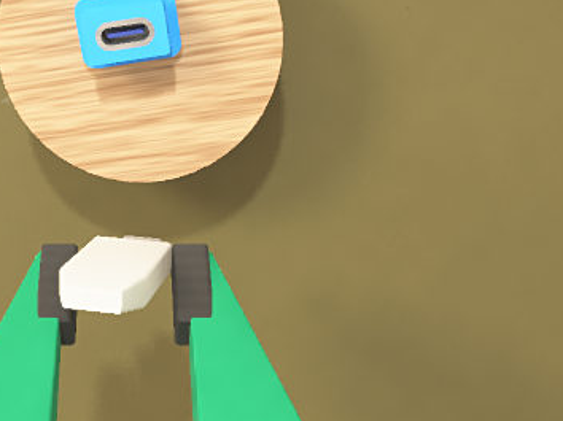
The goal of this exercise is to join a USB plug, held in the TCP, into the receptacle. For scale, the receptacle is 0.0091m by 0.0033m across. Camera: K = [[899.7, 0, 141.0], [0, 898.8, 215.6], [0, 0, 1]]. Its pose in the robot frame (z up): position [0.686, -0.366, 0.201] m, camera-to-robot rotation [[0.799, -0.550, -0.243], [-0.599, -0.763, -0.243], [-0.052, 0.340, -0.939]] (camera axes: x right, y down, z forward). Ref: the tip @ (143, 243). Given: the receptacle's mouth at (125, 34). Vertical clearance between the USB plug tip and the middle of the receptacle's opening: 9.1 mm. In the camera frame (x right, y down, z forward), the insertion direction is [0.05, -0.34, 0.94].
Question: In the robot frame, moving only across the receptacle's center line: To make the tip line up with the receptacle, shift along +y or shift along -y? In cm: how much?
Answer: 3.27 cm +y
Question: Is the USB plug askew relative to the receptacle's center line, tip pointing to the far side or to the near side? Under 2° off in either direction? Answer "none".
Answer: Far side
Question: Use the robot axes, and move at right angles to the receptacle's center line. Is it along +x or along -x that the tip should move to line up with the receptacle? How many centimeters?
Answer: 1.98 cm +x
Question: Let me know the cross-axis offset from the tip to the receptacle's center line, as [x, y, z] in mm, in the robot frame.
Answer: [19.8, 32.7, 0.0]
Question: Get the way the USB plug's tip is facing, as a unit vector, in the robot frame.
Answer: [0.11, -0.19, -0.98]
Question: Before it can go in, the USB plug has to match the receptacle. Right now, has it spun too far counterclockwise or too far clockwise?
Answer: clockwise
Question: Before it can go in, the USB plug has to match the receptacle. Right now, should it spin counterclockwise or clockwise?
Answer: counterclockwise
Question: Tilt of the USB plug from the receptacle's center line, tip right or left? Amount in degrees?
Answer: 12.4° right
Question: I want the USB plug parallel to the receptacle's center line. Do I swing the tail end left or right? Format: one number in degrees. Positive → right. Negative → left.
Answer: 12.4
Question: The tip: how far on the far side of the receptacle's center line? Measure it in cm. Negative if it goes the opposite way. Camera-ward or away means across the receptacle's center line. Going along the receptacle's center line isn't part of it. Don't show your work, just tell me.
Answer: 3.63
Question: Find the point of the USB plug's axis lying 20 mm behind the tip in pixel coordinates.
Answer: (113, 275)
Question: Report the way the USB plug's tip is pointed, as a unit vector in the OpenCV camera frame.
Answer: [0.25, -0.24, 0.94]
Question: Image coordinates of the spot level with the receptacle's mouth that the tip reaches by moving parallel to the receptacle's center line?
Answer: (145, 226)
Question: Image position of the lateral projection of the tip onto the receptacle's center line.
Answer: (121, 42)
